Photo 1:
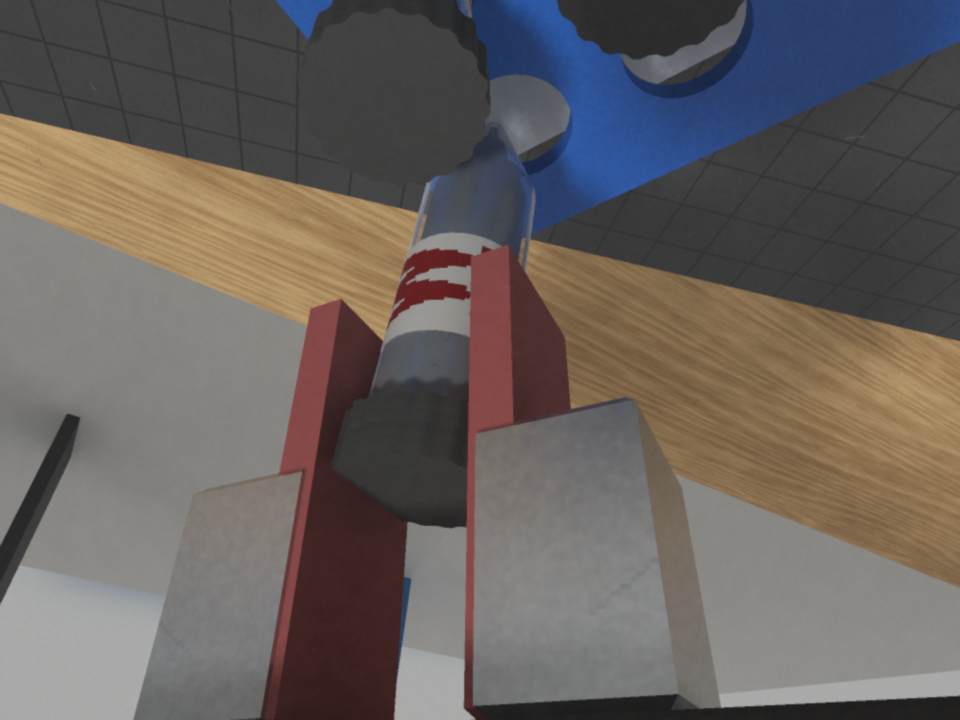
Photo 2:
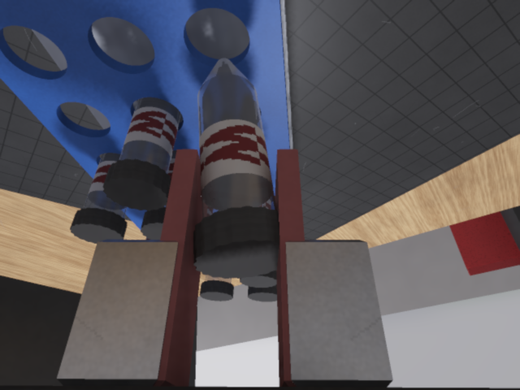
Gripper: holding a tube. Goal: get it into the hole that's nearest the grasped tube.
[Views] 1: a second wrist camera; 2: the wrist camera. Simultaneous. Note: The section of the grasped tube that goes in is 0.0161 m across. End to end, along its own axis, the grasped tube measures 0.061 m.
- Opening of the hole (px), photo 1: [514, 129]
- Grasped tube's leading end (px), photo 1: [493, 132]
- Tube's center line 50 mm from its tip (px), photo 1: [438, 405]
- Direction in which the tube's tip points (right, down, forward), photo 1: [0.14, -0.82, 0.55]
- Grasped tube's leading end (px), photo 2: [223, 64]
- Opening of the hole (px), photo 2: [216, 40]
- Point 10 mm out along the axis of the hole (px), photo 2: [212, 62]
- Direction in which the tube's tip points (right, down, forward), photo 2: [-0.12, -0.84, 0.52]
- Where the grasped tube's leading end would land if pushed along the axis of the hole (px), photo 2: [225, 52]
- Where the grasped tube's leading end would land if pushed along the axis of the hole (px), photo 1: [492, 114]

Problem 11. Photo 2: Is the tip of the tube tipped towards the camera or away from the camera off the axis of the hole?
Away

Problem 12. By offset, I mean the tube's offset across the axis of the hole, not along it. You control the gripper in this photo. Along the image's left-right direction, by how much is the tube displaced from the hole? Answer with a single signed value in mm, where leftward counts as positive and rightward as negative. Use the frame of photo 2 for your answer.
-3 mm

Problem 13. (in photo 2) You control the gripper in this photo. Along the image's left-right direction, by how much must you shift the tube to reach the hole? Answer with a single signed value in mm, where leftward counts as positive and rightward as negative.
+3 mm

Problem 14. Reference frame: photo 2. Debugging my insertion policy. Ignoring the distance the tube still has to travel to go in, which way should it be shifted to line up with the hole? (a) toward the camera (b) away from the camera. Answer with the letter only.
a

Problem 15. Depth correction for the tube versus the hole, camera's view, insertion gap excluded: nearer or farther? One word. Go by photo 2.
nearer

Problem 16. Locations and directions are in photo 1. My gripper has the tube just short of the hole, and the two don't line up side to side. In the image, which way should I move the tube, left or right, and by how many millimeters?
Right, 3 mm

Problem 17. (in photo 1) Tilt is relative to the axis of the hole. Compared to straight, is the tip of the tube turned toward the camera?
Yes
